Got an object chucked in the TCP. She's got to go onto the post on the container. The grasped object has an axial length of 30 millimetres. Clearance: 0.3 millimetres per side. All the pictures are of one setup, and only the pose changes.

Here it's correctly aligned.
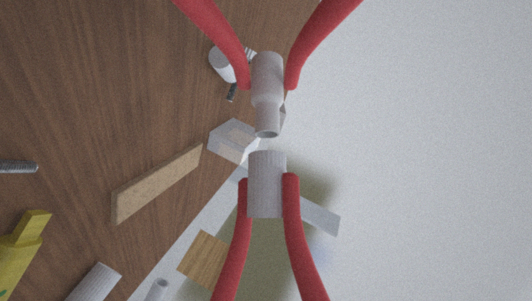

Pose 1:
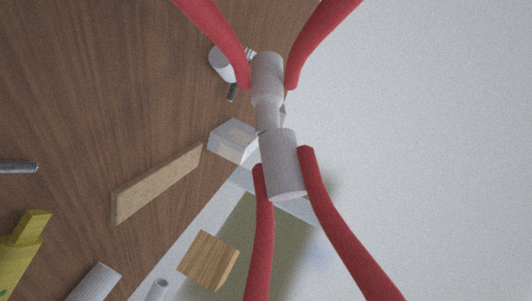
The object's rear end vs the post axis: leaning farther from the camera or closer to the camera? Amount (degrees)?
Closer, 6 degrees
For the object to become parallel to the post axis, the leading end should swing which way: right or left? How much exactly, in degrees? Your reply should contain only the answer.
Right, 10 degrees
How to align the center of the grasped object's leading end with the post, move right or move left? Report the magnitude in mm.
Left, 4.6 mm

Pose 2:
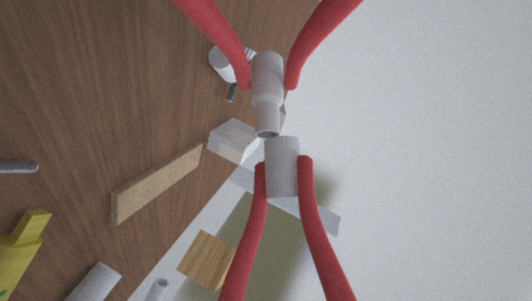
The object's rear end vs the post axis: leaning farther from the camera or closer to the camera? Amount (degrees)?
Farther, 4 degrees
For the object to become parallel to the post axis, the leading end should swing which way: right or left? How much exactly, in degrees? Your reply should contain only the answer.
Right, 3 degrees
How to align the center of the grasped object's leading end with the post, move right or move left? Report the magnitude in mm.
Left, 7.4 mm

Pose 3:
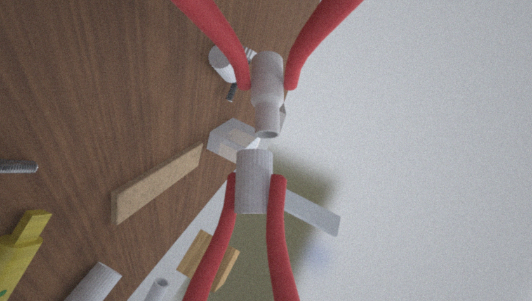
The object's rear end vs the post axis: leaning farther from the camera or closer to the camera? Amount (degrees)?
0 degrees
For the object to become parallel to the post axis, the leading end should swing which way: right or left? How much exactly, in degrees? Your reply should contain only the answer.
0 degrees
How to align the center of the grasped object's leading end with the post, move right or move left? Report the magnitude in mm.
Right, 6.4 mm

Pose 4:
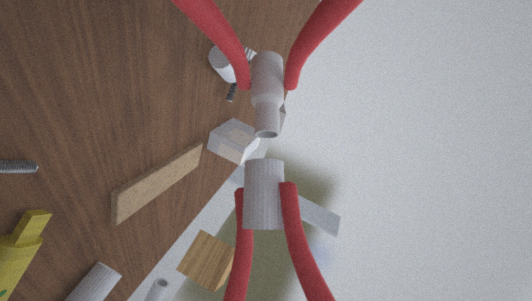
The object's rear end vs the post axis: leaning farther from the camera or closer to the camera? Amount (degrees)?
0 degrees
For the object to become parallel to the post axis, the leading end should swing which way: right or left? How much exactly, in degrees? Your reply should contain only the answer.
Left, 1 degree
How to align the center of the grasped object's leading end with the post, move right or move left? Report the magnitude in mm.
Right, 1.4 mm

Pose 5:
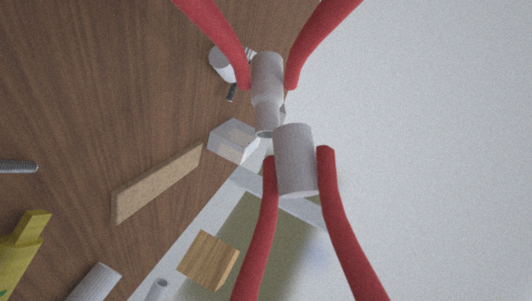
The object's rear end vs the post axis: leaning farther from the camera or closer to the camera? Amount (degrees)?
Closer, 4 degrees
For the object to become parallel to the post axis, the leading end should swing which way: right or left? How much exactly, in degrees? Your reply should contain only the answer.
Right, 6 degrees
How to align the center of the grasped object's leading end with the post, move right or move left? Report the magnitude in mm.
Left, 11.8 mm
